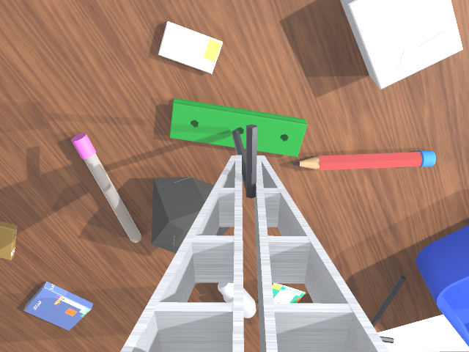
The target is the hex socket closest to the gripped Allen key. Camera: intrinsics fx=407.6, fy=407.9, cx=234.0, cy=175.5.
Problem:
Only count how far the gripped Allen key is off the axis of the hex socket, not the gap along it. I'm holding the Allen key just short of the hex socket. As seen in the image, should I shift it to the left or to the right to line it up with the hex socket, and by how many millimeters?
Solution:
To the right, 2.7 mm
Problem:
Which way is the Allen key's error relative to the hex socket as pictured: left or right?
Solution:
Left
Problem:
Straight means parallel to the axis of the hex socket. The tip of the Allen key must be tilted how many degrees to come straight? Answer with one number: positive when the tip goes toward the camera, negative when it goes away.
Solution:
+10°
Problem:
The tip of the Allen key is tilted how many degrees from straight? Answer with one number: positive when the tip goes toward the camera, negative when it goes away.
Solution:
-10°
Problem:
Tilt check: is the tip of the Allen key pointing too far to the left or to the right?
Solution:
left
